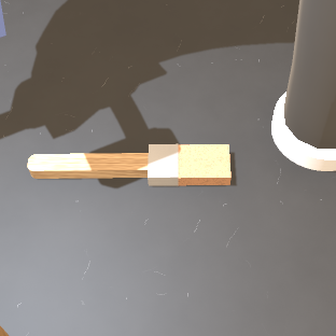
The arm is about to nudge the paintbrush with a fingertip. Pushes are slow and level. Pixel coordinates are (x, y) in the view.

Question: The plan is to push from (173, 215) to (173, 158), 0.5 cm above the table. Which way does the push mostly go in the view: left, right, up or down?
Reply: up

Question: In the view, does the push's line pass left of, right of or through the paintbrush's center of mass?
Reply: Right of it

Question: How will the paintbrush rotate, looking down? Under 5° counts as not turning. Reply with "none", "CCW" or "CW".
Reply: CCW
